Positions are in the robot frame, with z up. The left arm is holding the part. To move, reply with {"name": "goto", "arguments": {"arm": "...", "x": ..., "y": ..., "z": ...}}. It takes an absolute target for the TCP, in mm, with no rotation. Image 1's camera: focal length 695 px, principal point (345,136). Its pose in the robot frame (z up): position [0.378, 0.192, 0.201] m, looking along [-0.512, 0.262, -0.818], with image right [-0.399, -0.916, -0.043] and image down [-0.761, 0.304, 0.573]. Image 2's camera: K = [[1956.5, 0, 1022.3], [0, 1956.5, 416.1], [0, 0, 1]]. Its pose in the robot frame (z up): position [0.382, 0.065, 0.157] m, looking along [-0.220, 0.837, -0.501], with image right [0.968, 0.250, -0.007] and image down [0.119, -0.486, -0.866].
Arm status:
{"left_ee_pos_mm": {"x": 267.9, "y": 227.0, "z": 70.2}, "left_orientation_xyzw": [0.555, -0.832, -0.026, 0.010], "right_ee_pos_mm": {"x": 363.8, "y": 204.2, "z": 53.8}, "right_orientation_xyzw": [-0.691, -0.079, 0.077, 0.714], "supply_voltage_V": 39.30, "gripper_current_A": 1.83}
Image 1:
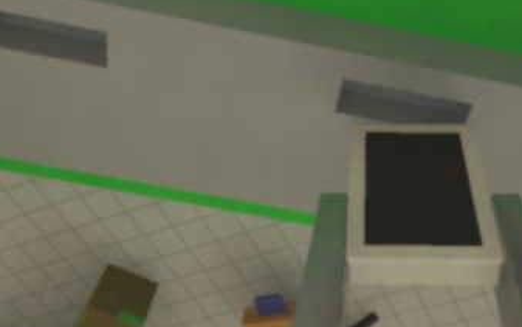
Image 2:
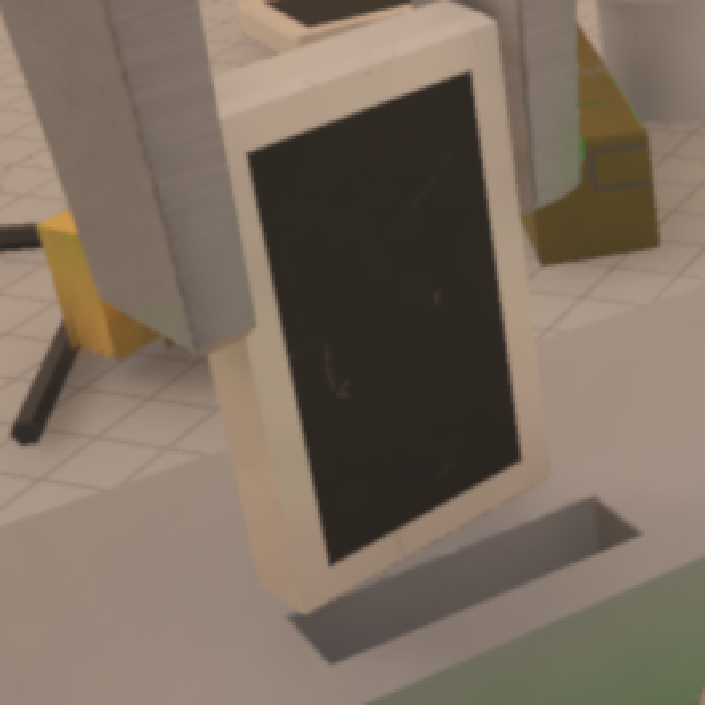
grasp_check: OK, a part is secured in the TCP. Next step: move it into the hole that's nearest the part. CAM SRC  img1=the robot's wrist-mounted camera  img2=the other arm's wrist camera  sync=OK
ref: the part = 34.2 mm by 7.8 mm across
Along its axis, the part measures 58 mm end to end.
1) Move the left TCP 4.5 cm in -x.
{"name": "goto", "arguments": {"arm": "left", "x": 222.9, "y": 227.0, "z": 70.2}}
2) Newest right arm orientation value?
[-0.691, -0.079, 0.077, 0.714]
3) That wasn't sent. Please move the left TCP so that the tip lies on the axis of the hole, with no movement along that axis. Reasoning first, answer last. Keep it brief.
Now at {"x": 267.9, "y": 227.0, "z": 70.2}
Move by {"x": 6.7, "y": -0.3, "z": 0.0}
x: 267.9 + 6.7 = 274.6
y: 227.0 - 0.3 = 226.7
z: 70.2 + 0.0 = 70.2
Final answer: {"name": "goto", "arguments": {"arm": "left", "x": 274.6, "y": 226.7, "z": 70.2}}
